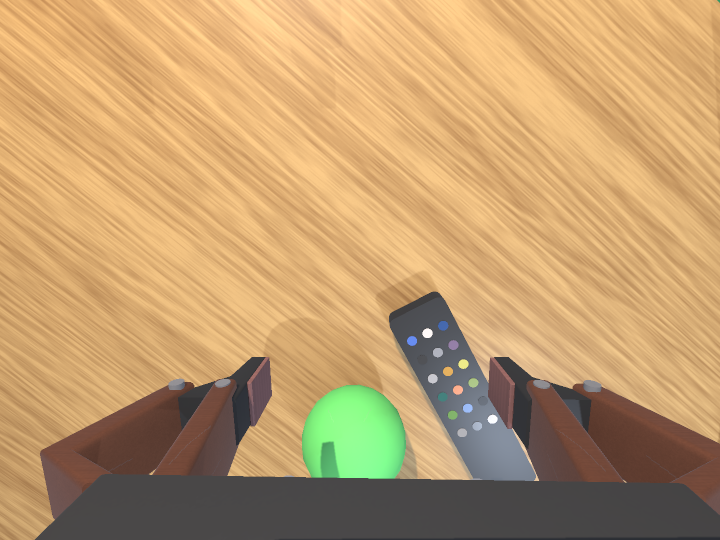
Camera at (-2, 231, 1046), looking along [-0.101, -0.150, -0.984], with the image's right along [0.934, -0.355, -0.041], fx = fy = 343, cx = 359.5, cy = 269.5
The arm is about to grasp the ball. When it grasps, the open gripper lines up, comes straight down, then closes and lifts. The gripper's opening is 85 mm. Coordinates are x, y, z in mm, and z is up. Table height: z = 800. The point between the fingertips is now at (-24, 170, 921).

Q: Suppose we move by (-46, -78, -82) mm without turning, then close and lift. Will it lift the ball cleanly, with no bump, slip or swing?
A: Yes

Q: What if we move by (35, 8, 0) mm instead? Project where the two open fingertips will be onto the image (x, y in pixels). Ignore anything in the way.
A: (345, 330) and (572, 330)

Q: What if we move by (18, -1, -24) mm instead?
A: (322, 340) and (510, 339)
